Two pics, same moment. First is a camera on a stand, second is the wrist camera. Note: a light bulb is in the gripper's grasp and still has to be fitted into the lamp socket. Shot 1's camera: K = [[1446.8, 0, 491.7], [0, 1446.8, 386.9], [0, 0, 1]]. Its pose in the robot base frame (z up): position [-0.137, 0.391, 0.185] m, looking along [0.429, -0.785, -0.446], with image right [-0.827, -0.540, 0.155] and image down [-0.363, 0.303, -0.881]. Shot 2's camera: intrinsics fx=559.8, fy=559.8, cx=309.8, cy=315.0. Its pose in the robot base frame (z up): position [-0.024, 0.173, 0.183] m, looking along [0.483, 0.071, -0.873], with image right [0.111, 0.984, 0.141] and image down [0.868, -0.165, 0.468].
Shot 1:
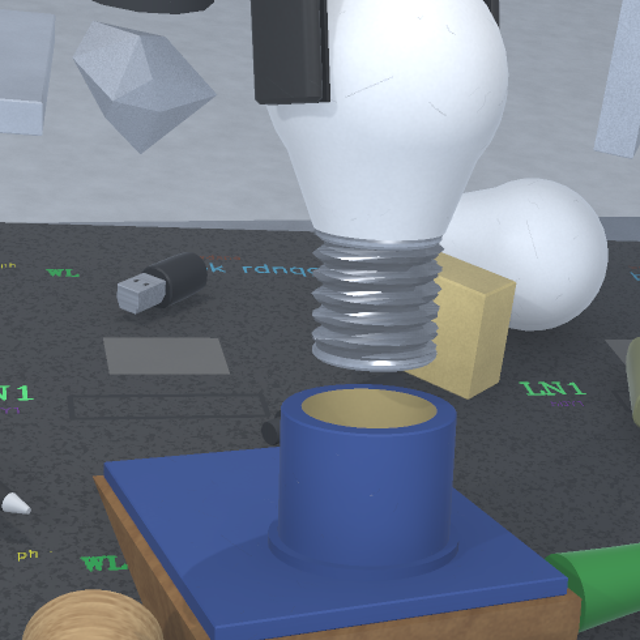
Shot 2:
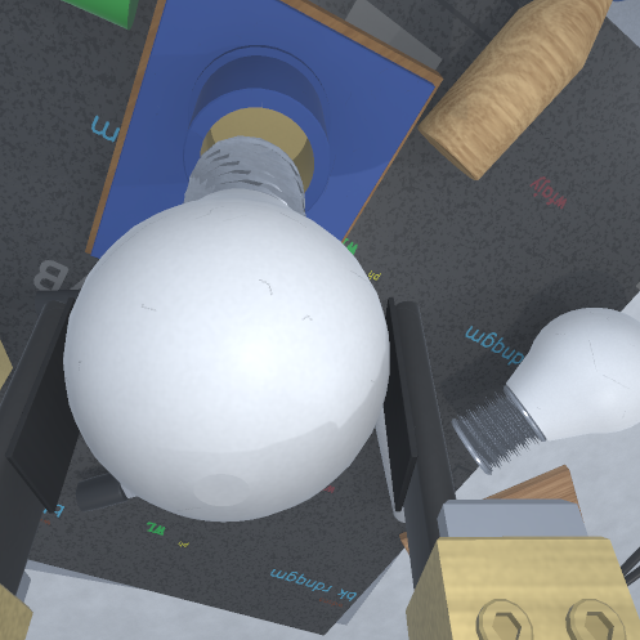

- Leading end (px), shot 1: (374, 356)
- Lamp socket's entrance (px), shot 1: (369, 407)
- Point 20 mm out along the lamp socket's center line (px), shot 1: (373, 311)
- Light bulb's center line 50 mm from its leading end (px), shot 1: (384, 104)
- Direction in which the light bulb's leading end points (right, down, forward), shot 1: [-0.06, 0.96, 0.27]
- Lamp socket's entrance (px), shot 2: (257, 164)
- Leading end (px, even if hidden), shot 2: (247, 189)
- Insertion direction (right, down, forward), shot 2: [-0.05, -0.63, 0.77]
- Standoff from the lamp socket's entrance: 10.2 mm
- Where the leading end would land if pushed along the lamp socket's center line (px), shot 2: (248, 169)
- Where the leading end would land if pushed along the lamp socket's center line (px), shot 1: (372, 404)
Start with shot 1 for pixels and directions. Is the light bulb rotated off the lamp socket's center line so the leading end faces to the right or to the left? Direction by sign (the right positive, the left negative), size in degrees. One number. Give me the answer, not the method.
0
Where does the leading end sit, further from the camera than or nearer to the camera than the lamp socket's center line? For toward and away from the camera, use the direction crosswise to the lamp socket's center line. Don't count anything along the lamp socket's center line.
Further
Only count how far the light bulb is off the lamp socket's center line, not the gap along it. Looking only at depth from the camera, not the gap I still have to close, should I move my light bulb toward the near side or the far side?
Toward the near side.
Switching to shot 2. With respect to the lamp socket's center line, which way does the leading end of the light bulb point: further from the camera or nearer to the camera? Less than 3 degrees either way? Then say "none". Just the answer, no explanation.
none
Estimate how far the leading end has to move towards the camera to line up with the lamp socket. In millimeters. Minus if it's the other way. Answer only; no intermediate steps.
1.5
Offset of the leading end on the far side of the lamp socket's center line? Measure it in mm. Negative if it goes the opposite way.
1.5
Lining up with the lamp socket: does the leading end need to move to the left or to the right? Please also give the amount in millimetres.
Right, 2.0 mm
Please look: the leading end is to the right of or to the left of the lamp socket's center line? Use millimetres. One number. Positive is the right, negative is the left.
-2.0
